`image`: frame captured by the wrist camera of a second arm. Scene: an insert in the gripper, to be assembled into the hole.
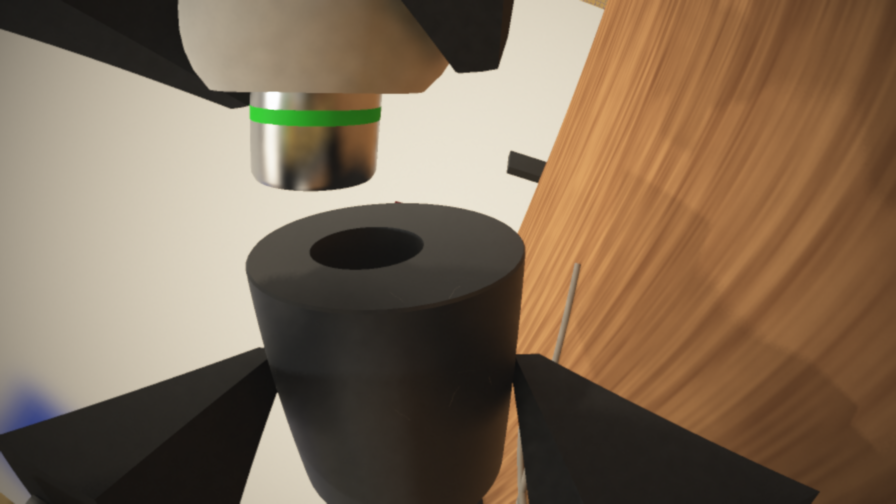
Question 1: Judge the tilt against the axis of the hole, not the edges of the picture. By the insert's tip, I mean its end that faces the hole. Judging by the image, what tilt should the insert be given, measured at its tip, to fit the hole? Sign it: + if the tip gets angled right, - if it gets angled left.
5.6°
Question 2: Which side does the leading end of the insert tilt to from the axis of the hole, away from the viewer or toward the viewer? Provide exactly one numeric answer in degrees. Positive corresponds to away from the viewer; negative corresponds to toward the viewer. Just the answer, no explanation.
5.3
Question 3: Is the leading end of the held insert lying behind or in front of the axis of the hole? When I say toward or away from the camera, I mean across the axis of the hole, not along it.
In front
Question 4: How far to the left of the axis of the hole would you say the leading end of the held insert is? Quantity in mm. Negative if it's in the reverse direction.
9
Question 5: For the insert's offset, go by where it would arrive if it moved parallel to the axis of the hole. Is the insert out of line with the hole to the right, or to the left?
left
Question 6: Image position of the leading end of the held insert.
[313, 172]
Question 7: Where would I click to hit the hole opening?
[366, 245]
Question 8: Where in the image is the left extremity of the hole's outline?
[309, 251]
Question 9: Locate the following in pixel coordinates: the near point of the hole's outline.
[372, 268]
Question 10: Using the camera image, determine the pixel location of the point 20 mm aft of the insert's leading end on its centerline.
[318, 62]
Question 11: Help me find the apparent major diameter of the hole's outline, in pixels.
115 px
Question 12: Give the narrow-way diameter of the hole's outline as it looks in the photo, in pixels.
42 px
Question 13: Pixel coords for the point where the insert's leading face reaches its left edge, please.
[255, 173]
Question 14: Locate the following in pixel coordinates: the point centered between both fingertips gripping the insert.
[339, 77]
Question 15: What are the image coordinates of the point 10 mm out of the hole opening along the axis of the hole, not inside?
[363, 198]
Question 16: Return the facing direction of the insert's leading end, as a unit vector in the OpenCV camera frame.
[-0.12, 0.90, 0.43]
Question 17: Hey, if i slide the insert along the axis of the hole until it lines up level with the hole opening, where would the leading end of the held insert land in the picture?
[322, 255]
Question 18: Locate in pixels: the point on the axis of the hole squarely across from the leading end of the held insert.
[361, 165]
